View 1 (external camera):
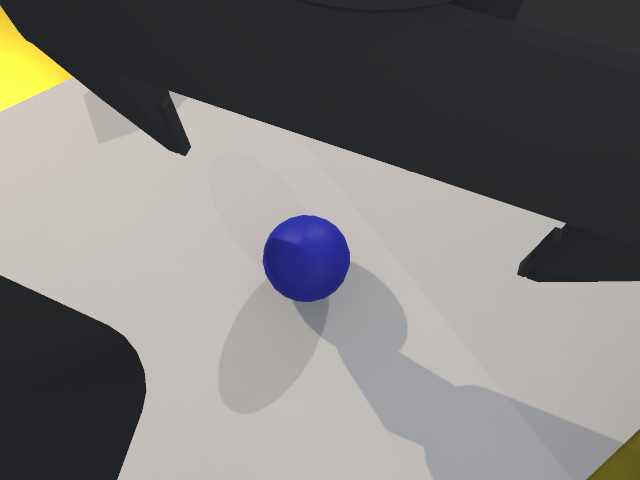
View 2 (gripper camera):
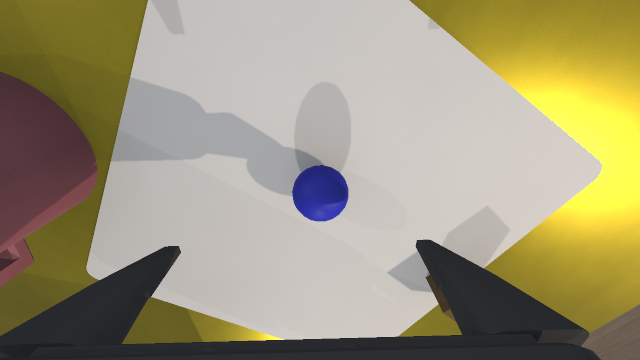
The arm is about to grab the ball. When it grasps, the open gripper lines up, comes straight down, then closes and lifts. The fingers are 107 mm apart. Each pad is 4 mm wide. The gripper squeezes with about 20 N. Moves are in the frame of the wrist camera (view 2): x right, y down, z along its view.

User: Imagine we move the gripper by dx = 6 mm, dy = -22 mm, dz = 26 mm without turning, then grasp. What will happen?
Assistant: It's held firmly, and lifts cleanly.

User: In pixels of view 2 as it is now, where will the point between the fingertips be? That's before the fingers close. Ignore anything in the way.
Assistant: (313, 193)

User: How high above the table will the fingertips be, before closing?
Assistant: 19 mm

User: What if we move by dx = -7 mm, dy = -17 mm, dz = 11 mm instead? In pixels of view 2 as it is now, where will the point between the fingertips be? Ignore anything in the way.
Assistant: (287, 206)

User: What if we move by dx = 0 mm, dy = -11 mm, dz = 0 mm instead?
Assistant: (298, 222)

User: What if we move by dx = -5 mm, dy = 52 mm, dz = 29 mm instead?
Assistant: (294, 322)

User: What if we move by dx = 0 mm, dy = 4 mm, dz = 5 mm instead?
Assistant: (299, 251)
